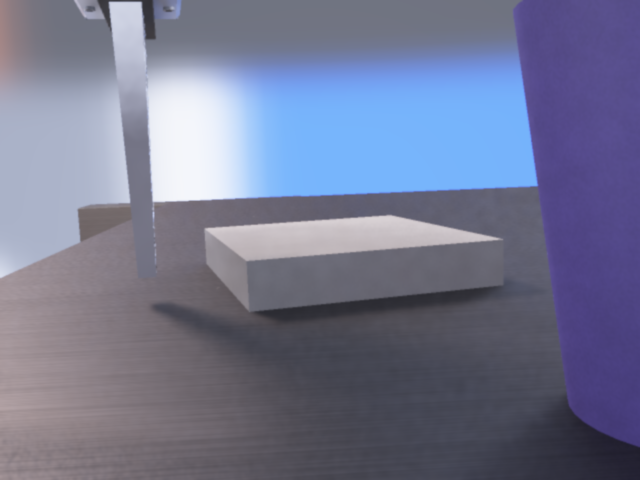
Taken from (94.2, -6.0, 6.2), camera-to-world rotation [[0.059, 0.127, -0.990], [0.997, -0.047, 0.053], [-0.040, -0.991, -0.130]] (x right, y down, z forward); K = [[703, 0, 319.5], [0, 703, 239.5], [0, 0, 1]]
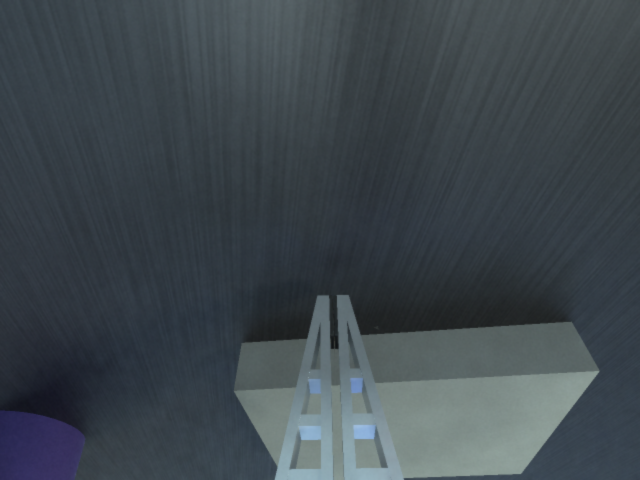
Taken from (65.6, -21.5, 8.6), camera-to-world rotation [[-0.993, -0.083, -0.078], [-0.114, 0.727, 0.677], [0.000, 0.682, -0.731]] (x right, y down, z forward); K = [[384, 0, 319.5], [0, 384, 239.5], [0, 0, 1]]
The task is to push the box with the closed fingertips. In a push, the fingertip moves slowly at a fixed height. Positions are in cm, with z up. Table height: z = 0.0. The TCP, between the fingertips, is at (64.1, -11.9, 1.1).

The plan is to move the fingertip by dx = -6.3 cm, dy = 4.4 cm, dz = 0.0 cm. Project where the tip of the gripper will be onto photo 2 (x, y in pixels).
(471, 380)

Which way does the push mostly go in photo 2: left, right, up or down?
right

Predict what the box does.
It slides, and turns clockwise by about 15° (seen from above).

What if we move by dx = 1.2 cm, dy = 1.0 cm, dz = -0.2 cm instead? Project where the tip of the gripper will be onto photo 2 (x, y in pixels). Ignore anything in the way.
(293, 314)

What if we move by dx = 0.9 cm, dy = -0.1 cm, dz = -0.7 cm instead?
(306, 282)

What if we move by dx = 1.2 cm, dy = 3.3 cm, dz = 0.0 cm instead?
(287, 355)
